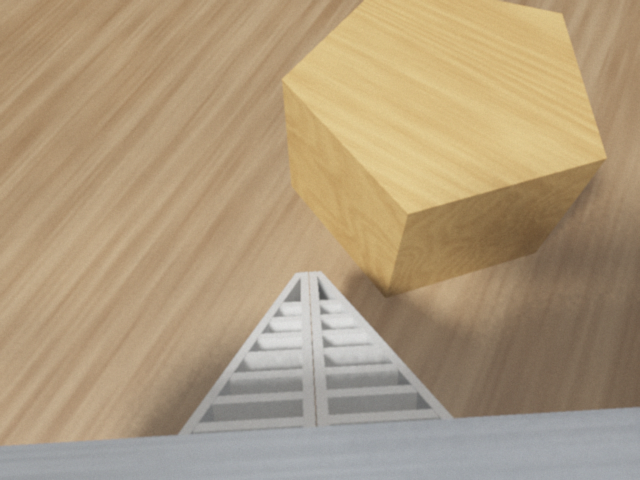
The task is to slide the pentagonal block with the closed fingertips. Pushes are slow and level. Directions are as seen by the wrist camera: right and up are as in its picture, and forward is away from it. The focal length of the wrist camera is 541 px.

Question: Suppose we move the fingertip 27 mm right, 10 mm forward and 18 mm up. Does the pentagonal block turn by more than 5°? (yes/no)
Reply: yes

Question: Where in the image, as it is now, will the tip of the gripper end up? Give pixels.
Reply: (429, 222)

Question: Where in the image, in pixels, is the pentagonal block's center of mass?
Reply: (431, 140)
